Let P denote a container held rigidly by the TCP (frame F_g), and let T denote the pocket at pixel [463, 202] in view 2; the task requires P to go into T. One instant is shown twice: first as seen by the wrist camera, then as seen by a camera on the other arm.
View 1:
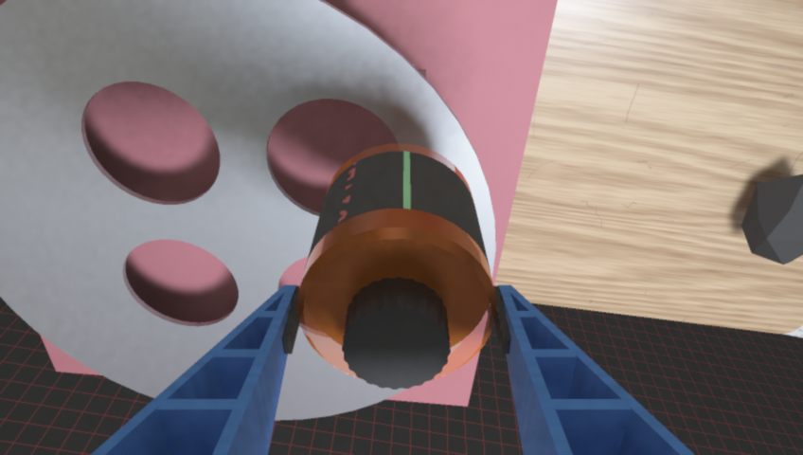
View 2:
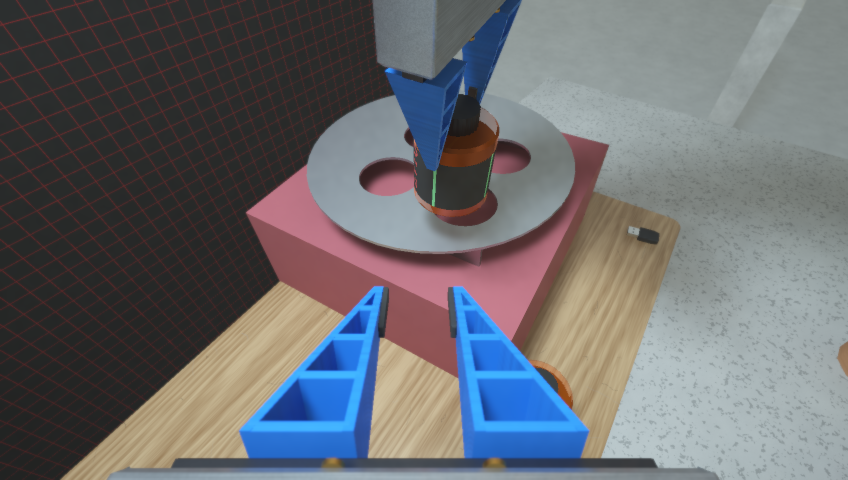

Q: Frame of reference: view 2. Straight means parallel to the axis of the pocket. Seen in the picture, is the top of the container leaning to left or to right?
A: right
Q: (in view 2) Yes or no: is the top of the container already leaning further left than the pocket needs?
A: no
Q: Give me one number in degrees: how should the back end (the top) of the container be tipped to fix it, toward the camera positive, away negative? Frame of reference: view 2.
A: -4°
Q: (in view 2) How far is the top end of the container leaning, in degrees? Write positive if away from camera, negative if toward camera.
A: -4°
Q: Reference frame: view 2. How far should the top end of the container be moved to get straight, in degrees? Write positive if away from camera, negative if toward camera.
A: +4°
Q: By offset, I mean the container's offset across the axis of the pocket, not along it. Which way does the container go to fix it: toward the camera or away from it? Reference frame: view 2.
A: Away from the camera, 26 mm.
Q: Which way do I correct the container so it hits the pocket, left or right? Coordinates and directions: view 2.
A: right
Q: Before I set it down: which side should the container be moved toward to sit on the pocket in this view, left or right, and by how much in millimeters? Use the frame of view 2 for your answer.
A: Right, 11 millimeters
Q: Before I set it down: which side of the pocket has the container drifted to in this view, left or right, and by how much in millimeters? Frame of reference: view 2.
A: Left, 11 millimeters
